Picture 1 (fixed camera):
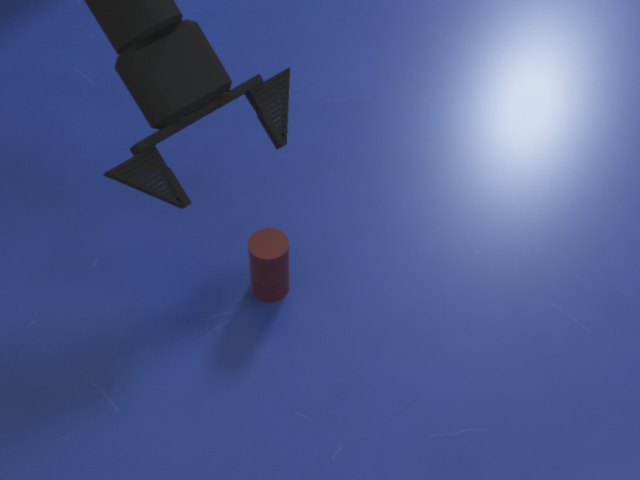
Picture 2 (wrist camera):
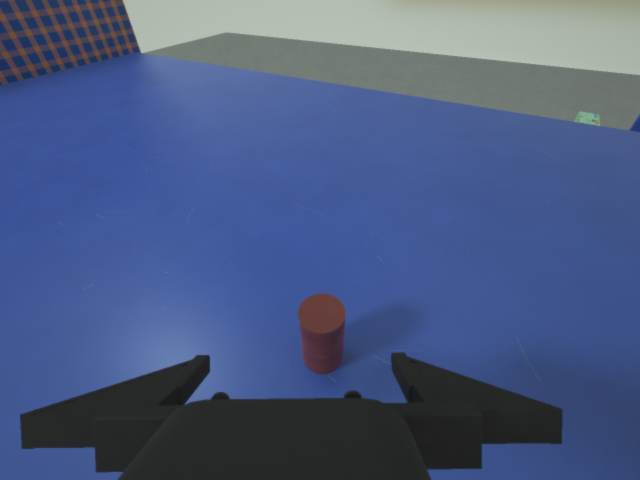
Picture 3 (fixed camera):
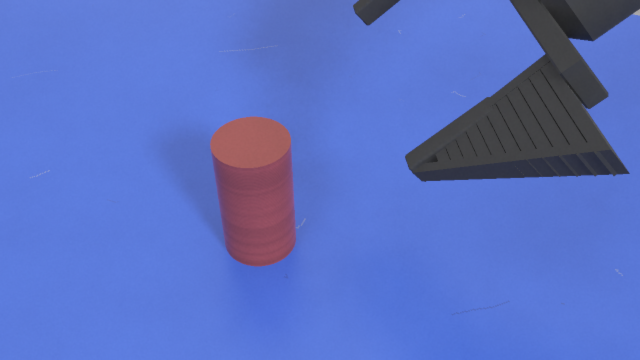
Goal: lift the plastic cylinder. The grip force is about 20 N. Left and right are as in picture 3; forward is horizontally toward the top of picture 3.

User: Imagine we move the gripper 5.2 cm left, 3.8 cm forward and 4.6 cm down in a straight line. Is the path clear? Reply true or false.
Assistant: false
